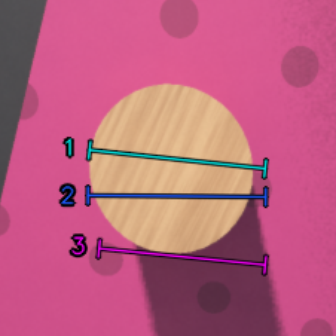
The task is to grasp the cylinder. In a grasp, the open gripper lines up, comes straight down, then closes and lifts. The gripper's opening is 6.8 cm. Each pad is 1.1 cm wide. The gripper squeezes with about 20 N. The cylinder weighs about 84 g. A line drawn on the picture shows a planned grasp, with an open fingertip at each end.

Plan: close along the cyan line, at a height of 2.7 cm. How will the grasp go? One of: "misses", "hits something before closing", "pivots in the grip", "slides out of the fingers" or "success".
success
